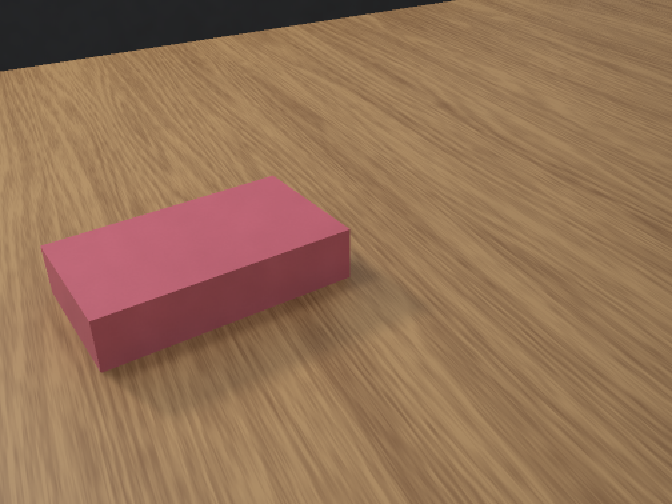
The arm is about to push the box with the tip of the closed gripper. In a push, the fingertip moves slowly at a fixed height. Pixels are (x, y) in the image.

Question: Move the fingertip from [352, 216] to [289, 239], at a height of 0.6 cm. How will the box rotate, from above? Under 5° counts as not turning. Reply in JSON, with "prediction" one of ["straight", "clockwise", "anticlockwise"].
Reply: {"prediction": "straight"}
